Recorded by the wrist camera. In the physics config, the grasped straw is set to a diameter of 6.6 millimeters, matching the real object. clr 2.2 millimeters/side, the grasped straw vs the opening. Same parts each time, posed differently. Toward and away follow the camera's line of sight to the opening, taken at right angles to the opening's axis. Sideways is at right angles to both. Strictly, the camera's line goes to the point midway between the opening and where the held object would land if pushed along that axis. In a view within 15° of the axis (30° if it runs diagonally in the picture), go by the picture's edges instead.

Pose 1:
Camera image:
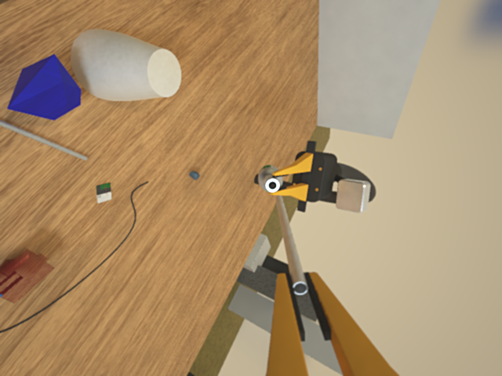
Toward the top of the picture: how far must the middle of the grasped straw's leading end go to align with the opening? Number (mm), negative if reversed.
-1.8
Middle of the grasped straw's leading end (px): [278, 198]
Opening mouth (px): [272, 185]

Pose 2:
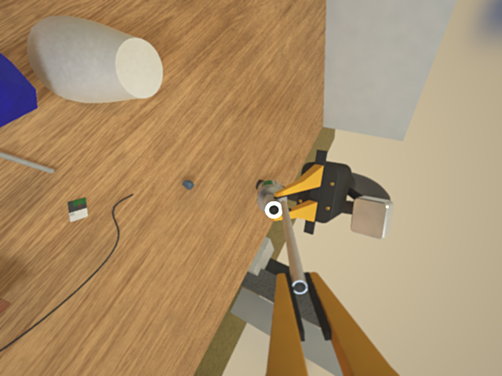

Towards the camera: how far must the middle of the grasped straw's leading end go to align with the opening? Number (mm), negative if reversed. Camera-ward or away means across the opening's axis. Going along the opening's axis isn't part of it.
-3.6
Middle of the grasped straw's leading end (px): [283, 203]
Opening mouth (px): [273, 209]

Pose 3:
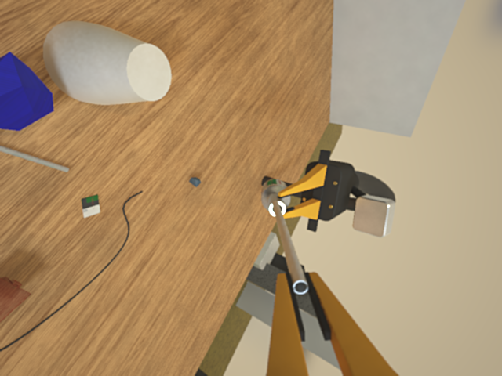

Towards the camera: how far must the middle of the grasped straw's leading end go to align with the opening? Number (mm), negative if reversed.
-9.0
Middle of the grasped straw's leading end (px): [275, 204]
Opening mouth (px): [277, 209]

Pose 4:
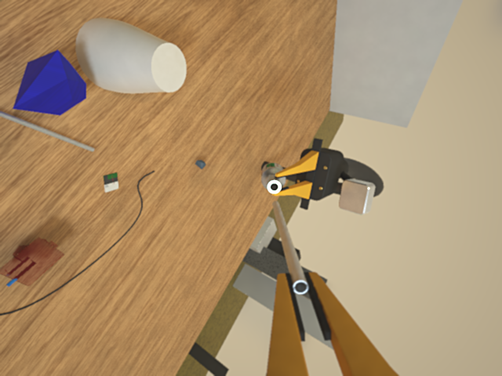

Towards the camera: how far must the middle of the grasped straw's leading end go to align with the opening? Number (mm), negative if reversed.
-3.0
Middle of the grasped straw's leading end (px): [275, 204]
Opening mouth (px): [274, 187]

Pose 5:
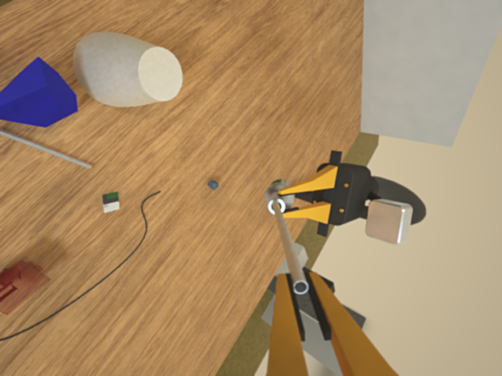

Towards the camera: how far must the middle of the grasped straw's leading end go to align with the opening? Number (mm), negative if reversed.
-3.5
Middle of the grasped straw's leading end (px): [275, 204]
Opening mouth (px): [276, 206]

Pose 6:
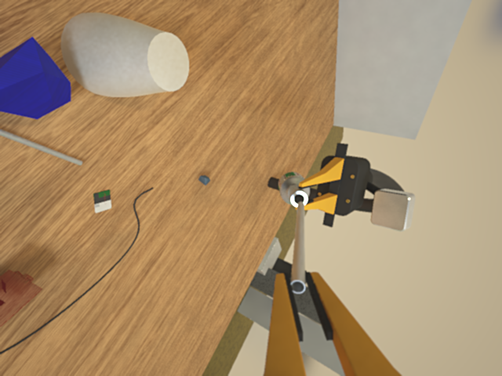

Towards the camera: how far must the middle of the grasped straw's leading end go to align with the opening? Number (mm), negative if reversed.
+2.9
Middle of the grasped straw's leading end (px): [300, 204]
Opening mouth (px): [299, 199]
